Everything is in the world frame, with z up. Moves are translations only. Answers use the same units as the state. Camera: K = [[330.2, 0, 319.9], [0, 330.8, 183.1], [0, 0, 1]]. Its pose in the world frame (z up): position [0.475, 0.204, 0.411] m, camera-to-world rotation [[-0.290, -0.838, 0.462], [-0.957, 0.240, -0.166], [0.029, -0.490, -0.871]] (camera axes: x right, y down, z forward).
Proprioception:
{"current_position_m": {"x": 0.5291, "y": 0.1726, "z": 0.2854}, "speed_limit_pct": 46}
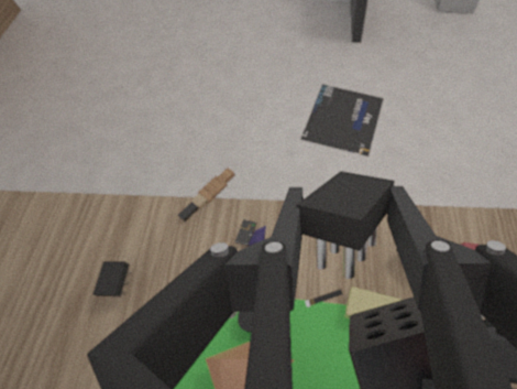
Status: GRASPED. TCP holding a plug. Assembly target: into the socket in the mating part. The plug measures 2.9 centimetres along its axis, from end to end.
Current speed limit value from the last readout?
46%
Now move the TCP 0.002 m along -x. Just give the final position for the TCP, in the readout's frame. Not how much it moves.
{"x": 0.5271, "y": 0.1726, "z": 0.2854}
